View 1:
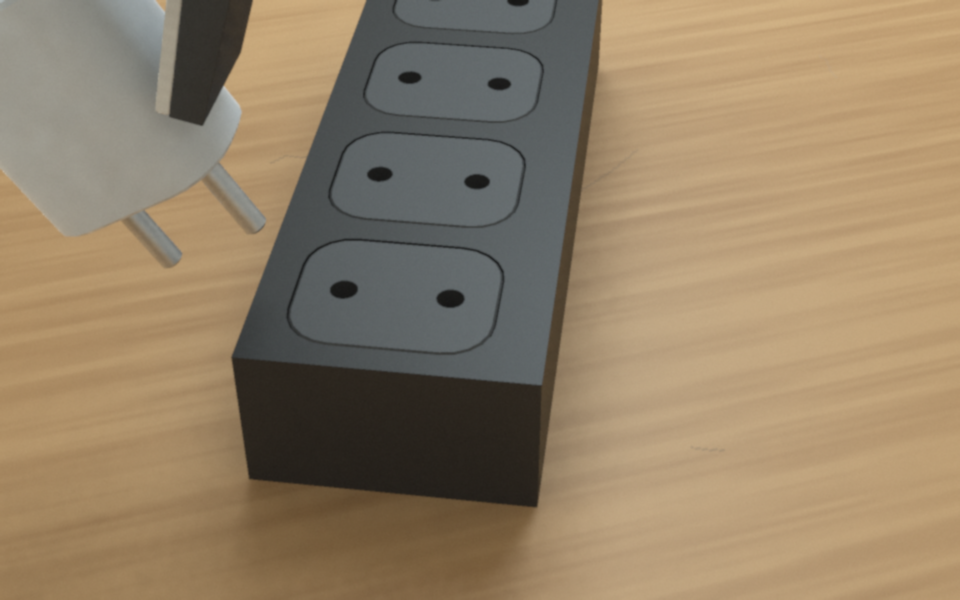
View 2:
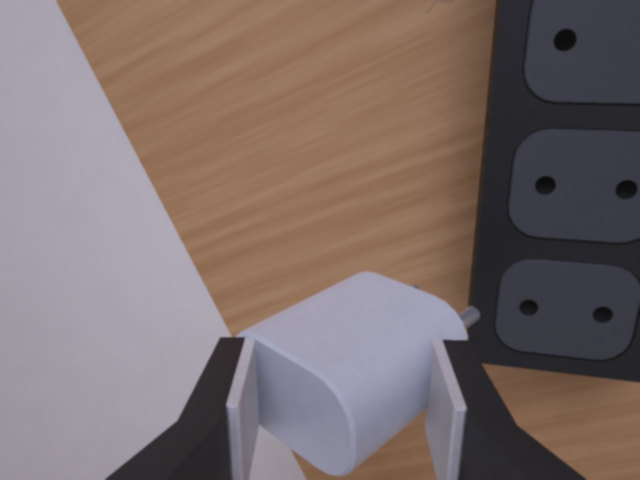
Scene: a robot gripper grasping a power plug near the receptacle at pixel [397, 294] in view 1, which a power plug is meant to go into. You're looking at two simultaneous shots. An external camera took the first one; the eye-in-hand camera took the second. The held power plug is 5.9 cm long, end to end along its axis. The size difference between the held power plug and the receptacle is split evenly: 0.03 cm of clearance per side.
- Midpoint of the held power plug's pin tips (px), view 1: (215,244)
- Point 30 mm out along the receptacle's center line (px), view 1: (390,153)
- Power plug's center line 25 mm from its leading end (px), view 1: (125,141)
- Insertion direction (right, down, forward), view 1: [0.00, 0.76, 0.65]
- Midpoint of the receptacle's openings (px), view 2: (565,311)
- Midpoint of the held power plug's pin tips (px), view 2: (443,301)
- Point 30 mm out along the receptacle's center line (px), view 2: (585,372)
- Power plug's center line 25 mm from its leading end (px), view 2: (386,337)
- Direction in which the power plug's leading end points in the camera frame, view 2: [0.70, -0.29, 0.65]
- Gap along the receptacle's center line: 6 mm
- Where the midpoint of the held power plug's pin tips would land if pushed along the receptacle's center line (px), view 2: (443,292)
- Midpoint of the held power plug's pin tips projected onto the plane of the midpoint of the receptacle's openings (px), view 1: (218,270)
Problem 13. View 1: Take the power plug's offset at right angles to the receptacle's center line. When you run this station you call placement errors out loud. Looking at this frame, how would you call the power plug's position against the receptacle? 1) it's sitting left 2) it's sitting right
1
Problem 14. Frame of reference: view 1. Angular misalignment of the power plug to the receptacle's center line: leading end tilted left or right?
Right
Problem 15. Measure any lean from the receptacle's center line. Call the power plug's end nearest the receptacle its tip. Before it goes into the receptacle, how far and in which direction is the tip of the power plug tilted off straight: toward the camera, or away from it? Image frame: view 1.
7.2° toward the camera
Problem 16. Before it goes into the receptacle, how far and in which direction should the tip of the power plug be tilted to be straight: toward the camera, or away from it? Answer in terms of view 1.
7.2° away from the camera
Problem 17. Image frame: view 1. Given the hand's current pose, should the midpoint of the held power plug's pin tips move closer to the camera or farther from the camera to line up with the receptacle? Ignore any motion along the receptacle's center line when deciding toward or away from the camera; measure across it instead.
Closer
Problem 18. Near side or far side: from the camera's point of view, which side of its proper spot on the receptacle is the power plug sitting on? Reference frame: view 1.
Far side
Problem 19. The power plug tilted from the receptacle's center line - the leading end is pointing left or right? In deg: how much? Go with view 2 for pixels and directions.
30.4 degrees right
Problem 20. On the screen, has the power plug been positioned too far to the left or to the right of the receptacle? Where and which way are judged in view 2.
It has been positioned too far to the left.
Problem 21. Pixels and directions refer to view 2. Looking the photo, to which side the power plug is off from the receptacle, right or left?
Left
